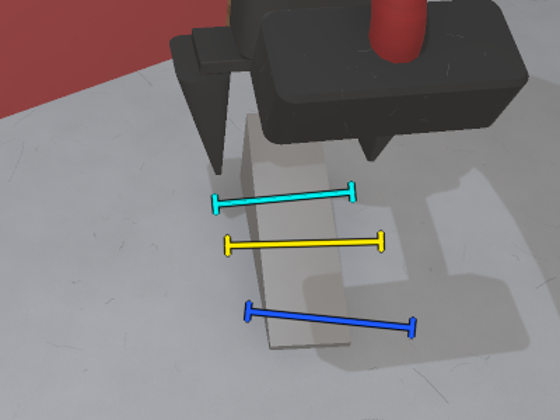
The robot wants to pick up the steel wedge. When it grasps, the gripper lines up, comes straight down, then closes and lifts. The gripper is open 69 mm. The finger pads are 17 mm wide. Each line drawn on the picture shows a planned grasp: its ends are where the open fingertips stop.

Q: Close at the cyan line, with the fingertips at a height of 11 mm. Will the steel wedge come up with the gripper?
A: Yes
